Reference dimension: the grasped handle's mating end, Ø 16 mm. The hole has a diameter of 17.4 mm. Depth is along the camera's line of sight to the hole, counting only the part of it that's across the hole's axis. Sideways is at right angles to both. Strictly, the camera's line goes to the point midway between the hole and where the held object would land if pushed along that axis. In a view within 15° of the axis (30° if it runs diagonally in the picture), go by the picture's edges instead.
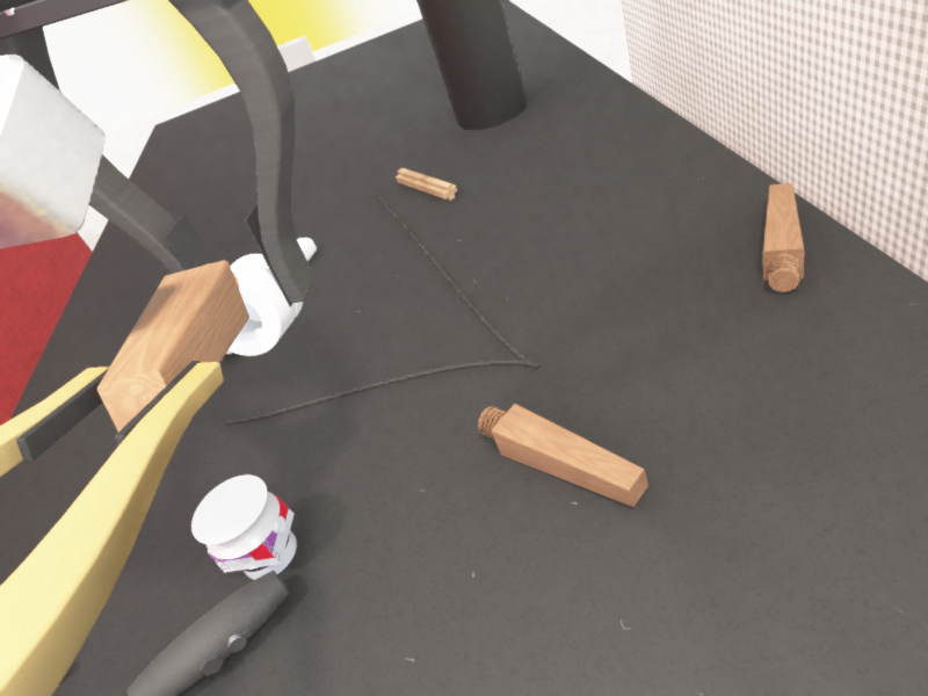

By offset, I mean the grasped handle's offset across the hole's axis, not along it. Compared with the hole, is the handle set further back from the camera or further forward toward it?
Further forward
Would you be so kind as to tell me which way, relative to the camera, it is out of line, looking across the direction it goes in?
Toward the camera
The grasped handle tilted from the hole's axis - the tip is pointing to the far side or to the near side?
far side
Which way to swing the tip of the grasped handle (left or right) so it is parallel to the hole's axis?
right
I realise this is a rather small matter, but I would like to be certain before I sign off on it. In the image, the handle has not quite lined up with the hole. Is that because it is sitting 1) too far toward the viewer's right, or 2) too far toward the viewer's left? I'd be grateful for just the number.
2
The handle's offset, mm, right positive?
-13.4 mm
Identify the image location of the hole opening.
(238,320)
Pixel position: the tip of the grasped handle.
(215,285)
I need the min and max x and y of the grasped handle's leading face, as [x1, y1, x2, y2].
[192, 264, 238, 306]
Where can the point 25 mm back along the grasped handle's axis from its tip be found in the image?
(200,309)
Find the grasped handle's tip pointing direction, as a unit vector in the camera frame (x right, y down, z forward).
[-0.17, -0.37, 0.92]
